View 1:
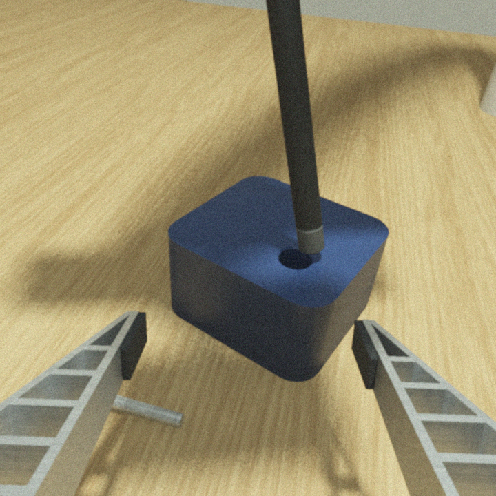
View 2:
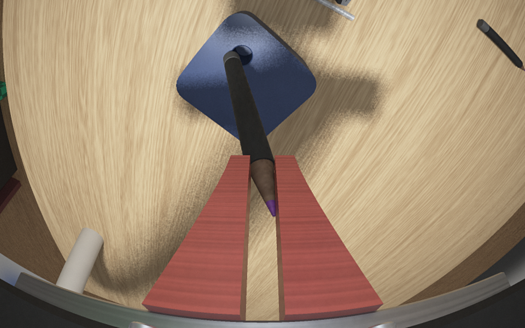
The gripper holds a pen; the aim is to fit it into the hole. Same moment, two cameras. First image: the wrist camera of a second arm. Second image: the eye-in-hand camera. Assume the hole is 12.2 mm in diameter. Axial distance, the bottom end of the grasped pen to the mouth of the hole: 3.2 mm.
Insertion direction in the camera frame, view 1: [-0.07, 0.80, 0.60]
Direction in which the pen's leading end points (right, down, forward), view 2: [-0.21, -0.73, 0.65]

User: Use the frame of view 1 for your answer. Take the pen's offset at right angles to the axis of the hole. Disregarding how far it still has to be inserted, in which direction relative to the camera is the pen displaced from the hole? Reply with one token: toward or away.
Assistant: away

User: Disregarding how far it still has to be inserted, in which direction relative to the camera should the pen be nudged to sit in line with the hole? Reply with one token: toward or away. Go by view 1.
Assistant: toward
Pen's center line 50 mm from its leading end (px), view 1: (295, 107)
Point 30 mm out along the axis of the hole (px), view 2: (236, 69)
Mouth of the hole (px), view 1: (295, 257)
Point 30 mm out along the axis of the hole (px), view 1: (307, 183)
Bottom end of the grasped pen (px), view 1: (311, 249)
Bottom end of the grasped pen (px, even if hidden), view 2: (231, 58)
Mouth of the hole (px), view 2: (241, 56)

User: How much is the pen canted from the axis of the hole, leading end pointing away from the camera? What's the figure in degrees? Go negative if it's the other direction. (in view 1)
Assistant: -6
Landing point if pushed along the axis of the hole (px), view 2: (231, 56)
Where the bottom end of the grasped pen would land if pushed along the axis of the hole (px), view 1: (310, 256)

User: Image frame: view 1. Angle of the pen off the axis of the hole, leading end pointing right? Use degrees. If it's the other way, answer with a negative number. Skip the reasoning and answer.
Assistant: 15
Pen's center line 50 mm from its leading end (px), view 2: (244, 105)

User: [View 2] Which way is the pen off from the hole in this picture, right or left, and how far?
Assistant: Left, 5.7 mm

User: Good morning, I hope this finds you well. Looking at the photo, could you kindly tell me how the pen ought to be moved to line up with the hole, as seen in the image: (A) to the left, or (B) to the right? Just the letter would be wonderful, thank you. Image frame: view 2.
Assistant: B
